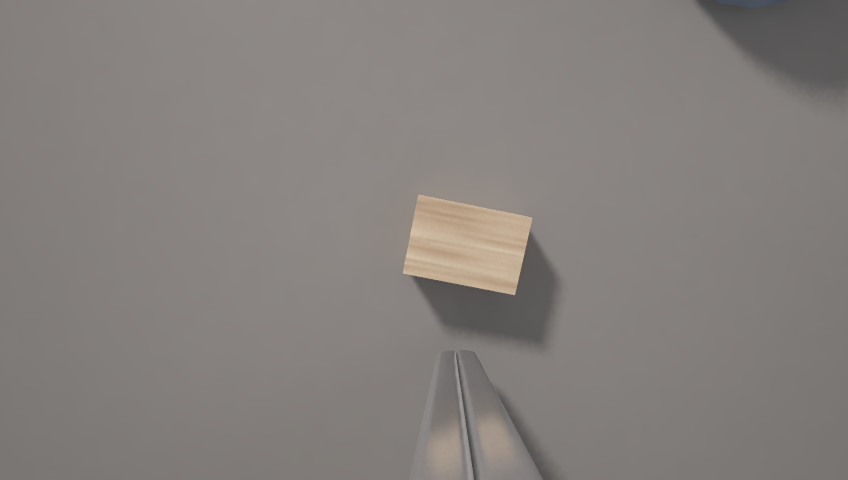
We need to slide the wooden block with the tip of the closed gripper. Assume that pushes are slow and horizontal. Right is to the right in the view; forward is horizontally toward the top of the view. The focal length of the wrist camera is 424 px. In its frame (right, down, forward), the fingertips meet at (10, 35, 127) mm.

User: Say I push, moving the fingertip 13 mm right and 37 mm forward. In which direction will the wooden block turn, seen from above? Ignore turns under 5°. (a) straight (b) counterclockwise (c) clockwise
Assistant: b

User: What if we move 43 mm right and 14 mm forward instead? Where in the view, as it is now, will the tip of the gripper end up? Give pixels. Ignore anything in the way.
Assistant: (601, 312)

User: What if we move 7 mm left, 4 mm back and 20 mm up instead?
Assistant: (435, 402)
